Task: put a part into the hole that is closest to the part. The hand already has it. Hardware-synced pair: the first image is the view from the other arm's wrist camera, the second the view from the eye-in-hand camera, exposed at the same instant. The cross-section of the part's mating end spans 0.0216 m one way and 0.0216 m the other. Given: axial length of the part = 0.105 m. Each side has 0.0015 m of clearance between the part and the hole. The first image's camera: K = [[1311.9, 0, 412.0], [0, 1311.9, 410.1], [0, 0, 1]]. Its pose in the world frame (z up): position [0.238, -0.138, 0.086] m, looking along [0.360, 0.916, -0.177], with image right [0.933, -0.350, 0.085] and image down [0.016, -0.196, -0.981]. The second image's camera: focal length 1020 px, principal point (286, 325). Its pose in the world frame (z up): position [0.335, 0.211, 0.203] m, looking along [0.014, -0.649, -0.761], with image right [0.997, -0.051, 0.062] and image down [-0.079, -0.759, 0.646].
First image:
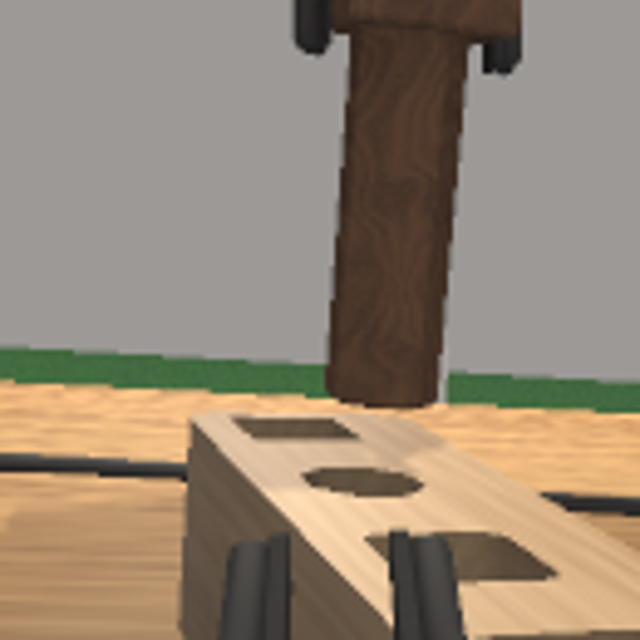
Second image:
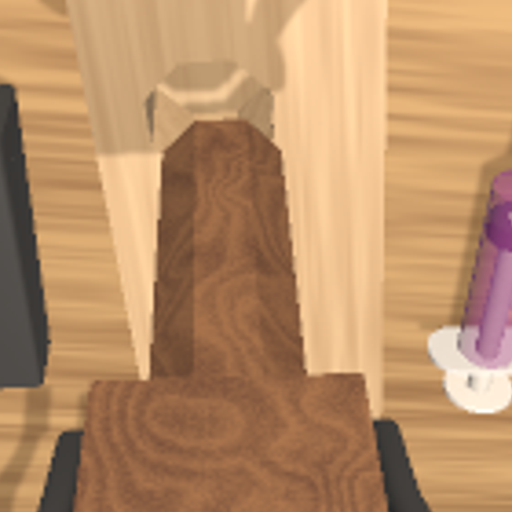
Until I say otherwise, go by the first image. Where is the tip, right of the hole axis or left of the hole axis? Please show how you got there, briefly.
Tip at (380, 400), hole at (362, 481)
Gap along the axis ≈ 17.2 mm
Pushed straight in, it lands at (373, 482)
Its miss has a component of 10.8 px right
Scale that way ≈ 4.83 px/mm
Offset = 10.8 / 4.83 = 2.2 mm
Answer: Right
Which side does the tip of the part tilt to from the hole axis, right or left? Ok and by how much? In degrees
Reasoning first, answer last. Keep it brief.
Tip at (380, 400)
50 mm back along its center line: (400, 152)
If it were straight, that would be at (400, 152)
The difference has a component of 0.0 px left
At about 5.05 px/mm, that's 0.0 / 5.05 = 0.0 mm
Its tail end leans asin(0.0 / 50) = 0° that way
Answer: 0°
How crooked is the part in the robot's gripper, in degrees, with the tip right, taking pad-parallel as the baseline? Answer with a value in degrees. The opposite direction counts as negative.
0
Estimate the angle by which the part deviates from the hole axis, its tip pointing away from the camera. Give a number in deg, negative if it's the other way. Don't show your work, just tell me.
0
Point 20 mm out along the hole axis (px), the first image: (370, 386)
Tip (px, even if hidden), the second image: (222, 169)
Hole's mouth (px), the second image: (210, 119)
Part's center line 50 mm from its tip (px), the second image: (227, 347)
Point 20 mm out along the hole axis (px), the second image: (211, 173)
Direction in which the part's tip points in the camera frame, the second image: [-0.06, -0.65, 0.76]
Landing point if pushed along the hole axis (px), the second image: (221, 122)
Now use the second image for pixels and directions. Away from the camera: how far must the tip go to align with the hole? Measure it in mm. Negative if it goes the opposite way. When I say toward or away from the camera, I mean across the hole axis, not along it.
-0.7
